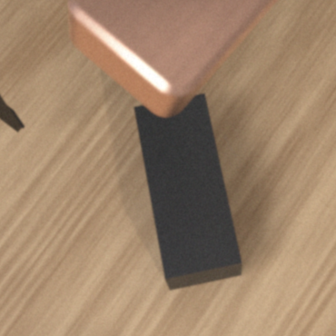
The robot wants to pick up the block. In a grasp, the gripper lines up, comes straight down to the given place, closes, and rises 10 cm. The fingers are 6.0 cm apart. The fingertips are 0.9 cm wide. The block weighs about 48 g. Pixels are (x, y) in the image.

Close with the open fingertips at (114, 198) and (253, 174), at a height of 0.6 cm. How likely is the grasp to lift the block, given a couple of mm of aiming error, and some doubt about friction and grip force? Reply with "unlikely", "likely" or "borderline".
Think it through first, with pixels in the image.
Way in: clear.
The fingers overlap it by 1.8 cm from their tips.
Width at the pads: 2.9 cm
Once gripped, the pads press on it head-on.
Weight: about 48 g
Center of mass: (187, 191), 0.5 cm horizontally from the middle of where it's gripped
The pads can hold that.
Answer: likely
